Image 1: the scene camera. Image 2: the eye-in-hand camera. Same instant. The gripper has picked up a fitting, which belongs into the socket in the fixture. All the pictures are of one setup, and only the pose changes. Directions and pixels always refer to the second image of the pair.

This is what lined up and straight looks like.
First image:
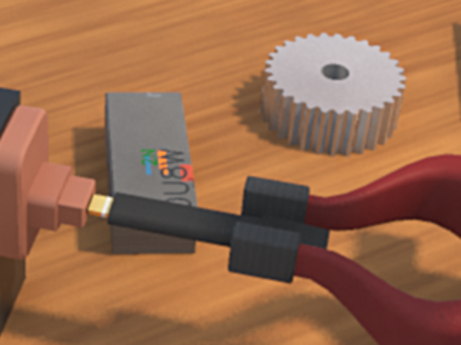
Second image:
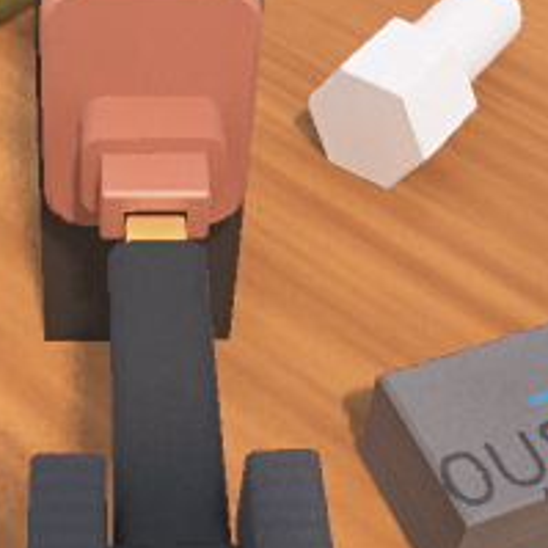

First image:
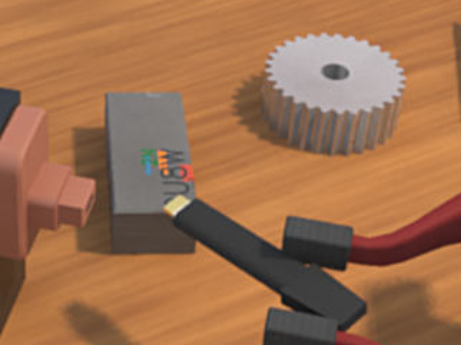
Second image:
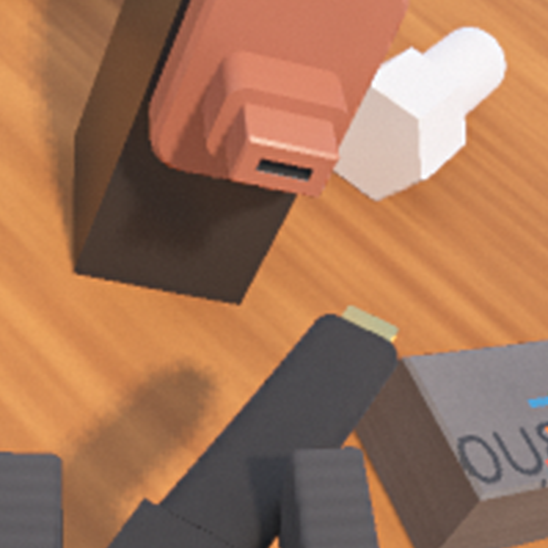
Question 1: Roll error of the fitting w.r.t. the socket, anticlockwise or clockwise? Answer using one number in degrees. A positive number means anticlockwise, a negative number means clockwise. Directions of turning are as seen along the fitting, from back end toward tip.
+7

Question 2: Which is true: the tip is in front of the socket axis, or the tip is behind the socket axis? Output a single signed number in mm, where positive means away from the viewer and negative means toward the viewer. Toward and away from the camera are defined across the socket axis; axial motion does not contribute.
+7

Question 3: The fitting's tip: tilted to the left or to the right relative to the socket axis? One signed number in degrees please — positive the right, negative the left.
+26

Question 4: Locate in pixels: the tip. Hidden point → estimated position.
[372, 320]

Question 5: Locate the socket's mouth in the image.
[284, 170]
